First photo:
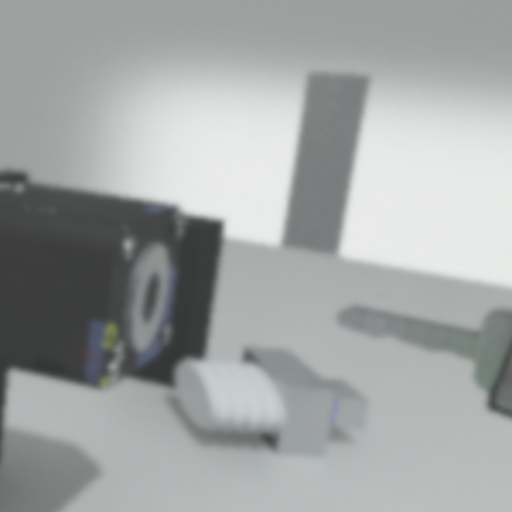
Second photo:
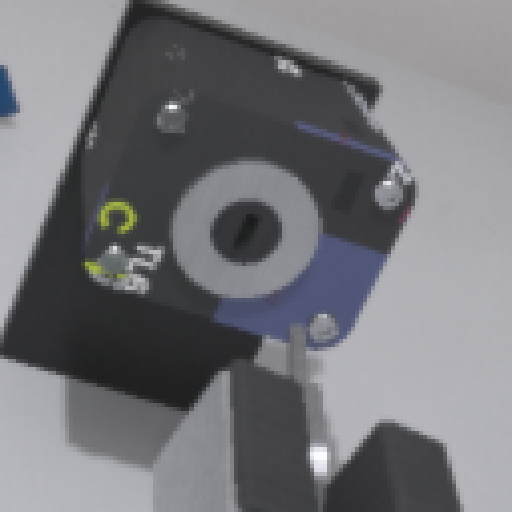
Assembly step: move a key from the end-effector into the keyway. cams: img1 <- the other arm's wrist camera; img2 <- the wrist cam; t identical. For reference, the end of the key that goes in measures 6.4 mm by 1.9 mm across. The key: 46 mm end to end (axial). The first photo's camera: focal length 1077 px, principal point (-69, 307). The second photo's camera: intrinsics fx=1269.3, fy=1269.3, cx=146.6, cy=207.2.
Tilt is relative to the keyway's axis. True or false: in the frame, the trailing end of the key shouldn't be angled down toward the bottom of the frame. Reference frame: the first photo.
True
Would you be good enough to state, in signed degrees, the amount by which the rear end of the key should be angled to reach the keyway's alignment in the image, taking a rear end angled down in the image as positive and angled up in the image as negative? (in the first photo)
-2.1°
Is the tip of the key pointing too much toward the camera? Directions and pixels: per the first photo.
No
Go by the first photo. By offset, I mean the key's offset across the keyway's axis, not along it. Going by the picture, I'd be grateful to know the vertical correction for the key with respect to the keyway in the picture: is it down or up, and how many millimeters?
Down, 3.4 mm
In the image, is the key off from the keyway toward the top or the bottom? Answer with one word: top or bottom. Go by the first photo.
top
